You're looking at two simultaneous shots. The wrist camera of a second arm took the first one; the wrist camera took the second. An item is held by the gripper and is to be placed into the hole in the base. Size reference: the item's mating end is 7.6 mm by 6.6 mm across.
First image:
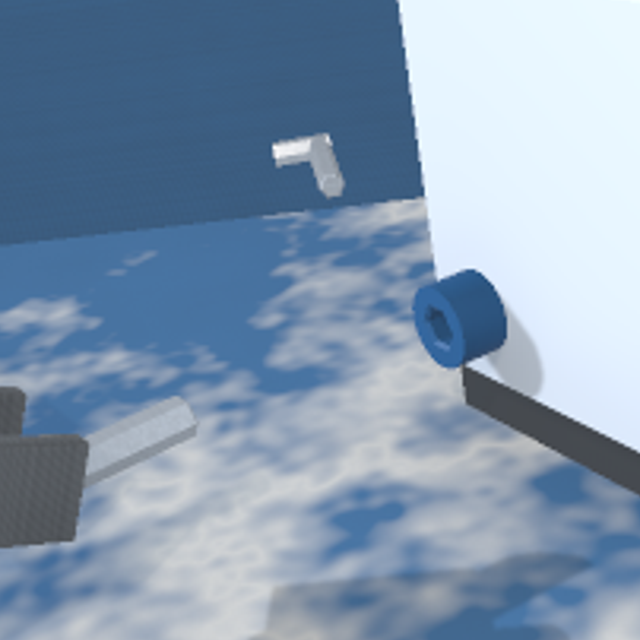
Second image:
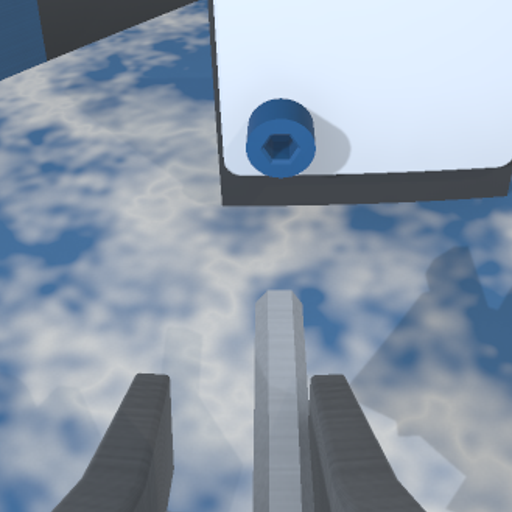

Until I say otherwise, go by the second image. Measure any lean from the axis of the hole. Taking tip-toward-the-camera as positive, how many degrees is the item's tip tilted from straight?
2 degrees

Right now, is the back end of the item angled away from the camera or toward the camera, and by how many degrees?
Away from the camera, 2 degrees

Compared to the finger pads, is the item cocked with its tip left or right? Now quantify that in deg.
right, 1°

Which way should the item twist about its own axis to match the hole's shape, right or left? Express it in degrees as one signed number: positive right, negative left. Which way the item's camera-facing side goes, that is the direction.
-3

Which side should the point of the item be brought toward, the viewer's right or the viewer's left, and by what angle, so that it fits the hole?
The viewer's right, 2°

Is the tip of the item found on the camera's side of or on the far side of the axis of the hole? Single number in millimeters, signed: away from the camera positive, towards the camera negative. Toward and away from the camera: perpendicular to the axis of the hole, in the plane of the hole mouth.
-3

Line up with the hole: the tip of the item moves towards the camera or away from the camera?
away
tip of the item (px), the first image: (188, 414)
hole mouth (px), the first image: (437, 328)
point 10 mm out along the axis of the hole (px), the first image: (394, 346)
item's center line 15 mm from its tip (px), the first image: (109, 451)
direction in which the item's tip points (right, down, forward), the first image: [0.78, -0.43, 0.45]
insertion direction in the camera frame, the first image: [0.80, -0.39, 0.45]
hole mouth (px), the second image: (280, 149)
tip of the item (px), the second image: (278, 301)
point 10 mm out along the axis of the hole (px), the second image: (280, 173)
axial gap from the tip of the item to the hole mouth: 52 mm
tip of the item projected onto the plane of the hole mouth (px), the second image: (280, 137)
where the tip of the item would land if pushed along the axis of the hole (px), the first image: (435, 312)
